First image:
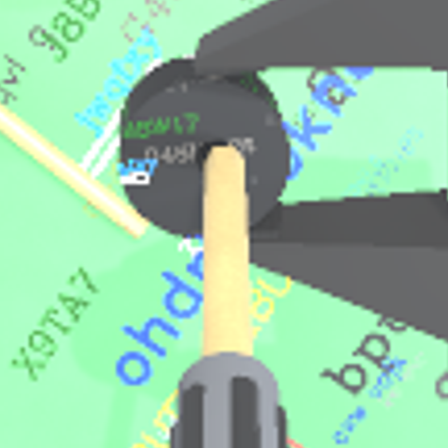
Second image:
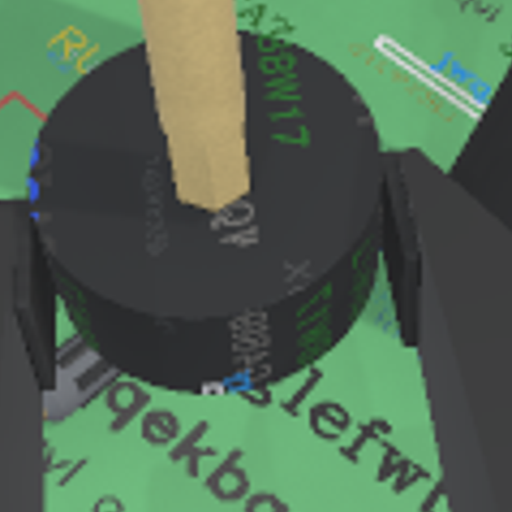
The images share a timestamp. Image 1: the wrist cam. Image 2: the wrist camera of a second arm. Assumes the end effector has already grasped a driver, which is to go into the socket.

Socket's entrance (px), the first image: [214, 158]
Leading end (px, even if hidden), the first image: [224, 160]
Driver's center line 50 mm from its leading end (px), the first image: [226, 286]
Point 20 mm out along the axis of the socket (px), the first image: [221, 201]
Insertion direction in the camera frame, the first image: [-0.03, -0.58, 0.81]
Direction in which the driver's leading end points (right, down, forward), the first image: [0.04, -0.59, 0.81]
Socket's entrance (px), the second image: [212, 178]
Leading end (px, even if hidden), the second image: [213, 182]
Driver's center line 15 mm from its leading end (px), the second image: [197, 75]
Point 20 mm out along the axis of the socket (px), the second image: [192, 43]
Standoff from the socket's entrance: 1.9 mm
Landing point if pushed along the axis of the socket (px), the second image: [214, 193]
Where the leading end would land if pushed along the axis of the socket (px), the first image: [223, 156]

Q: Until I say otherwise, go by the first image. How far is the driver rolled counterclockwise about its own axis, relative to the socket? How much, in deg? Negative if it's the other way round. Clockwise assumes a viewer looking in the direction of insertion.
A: 0.2

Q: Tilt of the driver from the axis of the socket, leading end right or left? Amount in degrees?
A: Right, 3.8°

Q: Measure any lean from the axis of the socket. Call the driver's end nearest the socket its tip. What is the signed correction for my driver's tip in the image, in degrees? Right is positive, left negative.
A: -3.8°

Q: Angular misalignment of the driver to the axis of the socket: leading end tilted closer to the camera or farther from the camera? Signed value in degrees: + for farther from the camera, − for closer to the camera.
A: 0.0

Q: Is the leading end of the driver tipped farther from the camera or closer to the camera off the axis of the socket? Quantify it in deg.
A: 0.0°

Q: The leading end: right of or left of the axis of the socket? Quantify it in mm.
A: Right, 1.9 mm

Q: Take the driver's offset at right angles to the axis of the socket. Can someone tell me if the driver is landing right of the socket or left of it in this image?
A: It's landing right of it.
